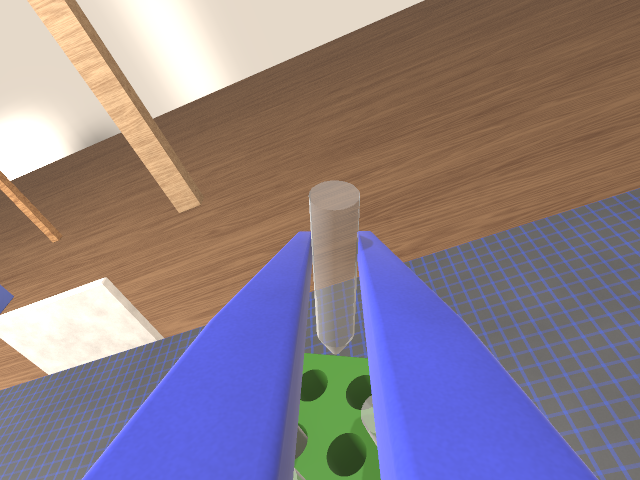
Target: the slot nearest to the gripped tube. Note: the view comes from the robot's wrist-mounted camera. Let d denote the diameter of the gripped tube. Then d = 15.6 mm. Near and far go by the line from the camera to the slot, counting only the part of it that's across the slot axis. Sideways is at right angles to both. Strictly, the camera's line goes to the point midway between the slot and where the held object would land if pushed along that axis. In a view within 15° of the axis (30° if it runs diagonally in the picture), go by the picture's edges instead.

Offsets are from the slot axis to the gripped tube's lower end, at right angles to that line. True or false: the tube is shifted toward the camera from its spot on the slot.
True
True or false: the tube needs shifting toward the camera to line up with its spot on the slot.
False
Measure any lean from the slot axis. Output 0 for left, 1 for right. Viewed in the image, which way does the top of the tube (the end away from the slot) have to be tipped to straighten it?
0
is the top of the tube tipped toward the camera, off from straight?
yes
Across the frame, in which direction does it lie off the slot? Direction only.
left
